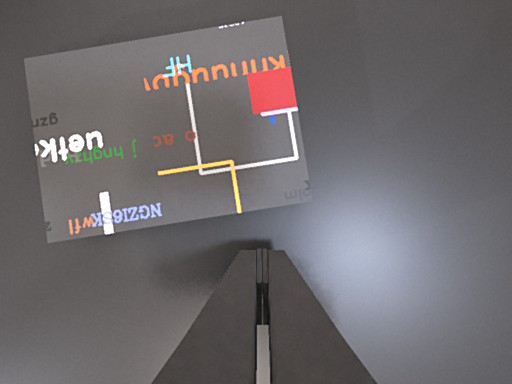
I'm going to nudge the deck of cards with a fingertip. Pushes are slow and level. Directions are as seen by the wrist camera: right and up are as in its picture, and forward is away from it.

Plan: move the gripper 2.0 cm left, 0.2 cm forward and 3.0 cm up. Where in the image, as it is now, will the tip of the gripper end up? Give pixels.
[202, 181]

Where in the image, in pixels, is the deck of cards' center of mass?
[173, 134]

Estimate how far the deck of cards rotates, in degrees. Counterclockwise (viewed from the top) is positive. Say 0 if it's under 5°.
0

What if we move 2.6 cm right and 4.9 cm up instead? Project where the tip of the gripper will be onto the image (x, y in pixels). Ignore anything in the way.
[339, 124]
